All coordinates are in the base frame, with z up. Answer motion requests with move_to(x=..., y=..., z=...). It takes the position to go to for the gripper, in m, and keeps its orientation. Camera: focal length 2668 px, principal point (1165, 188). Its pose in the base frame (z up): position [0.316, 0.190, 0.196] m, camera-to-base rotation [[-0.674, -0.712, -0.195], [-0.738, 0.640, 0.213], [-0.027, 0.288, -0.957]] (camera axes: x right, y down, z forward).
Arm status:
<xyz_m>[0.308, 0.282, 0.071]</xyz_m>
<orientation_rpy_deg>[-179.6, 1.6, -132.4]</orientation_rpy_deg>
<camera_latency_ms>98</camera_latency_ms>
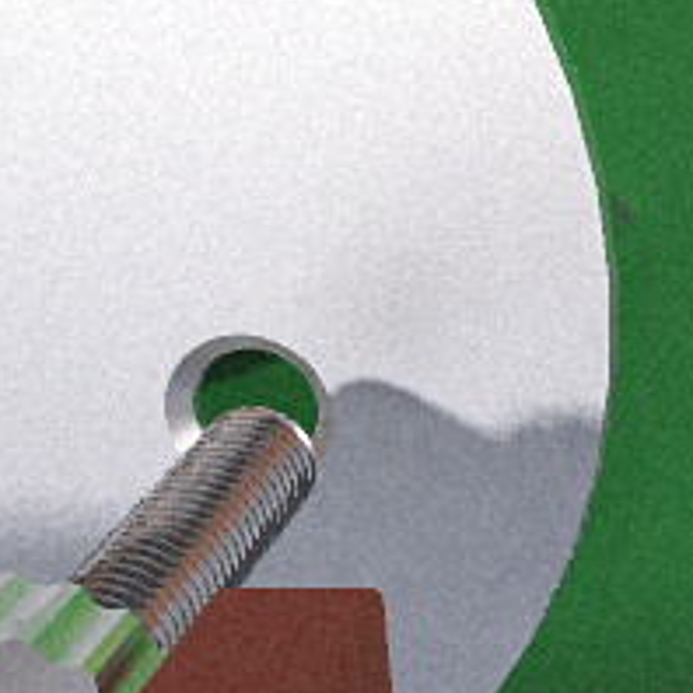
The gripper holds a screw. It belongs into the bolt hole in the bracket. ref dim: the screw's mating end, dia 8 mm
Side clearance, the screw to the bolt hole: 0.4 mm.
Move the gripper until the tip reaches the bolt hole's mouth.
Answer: move_to(x=0.310, y=0.286, z=0.060)
